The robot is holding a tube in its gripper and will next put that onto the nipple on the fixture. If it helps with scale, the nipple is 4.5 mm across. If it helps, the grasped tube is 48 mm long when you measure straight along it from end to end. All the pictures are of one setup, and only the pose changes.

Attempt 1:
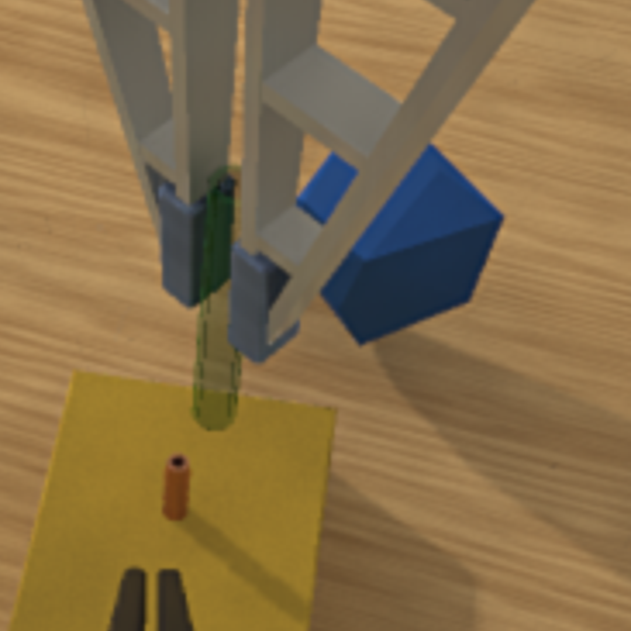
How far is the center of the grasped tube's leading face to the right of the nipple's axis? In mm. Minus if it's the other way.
5

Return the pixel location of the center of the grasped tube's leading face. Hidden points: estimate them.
(213, 414)

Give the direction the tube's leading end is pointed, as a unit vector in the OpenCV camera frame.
[-0.01, 0.49, 0.87]

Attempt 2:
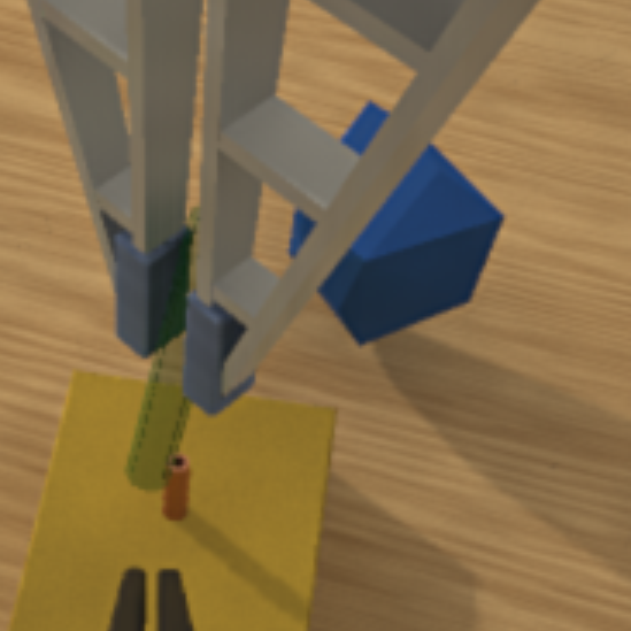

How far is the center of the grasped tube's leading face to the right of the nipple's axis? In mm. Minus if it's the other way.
-5

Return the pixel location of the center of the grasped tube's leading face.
(147, 475)

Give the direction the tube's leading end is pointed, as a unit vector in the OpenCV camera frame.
[-0.18, 0.60, 0.78]

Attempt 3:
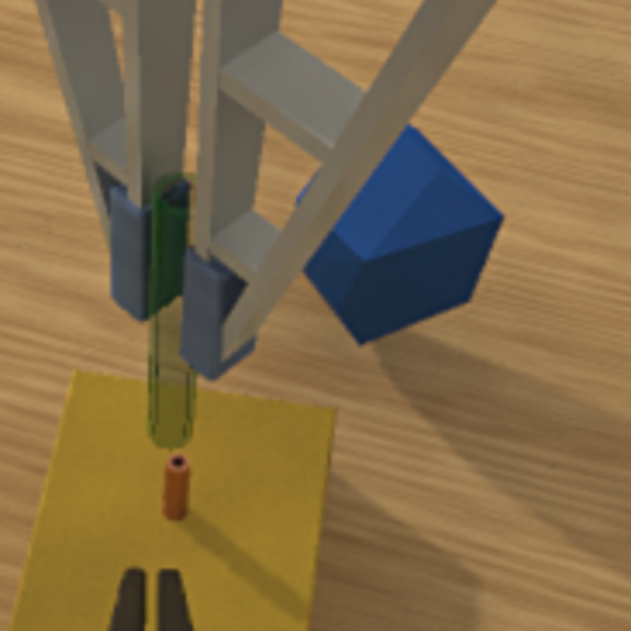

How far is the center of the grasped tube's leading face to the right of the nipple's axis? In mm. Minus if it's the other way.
-1

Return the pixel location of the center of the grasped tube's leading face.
(170, 431)

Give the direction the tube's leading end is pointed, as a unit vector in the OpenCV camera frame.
[-0.01, 0.48, 0.88]

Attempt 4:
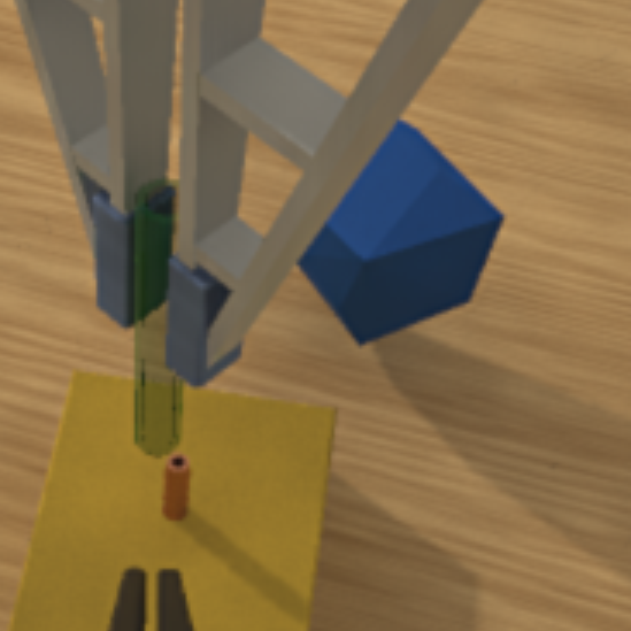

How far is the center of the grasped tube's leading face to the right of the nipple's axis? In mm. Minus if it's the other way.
-3

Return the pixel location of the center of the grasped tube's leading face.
(157, 438)

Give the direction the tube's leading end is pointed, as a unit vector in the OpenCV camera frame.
[-0.01, 0.48, 0.88]

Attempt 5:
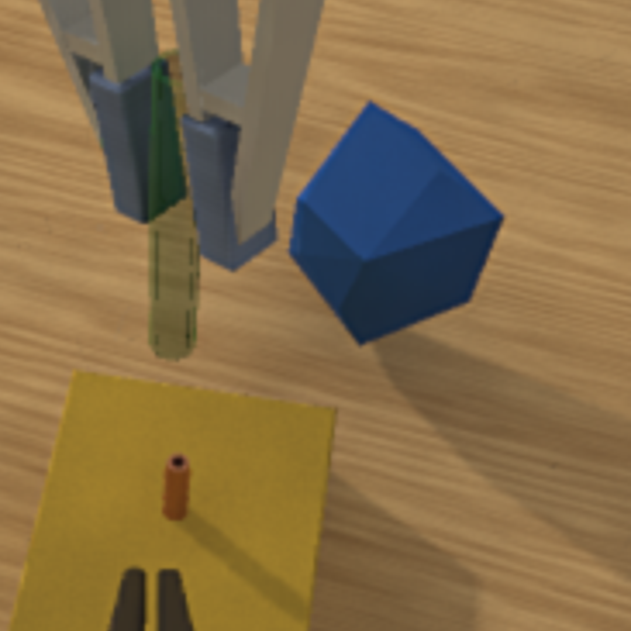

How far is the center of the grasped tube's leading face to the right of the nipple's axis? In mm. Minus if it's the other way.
-2

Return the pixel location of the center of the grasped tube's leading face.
(172, 343)

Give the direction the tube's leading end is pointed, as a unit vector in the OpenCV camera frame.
[0.00, 0.51, 0.86]
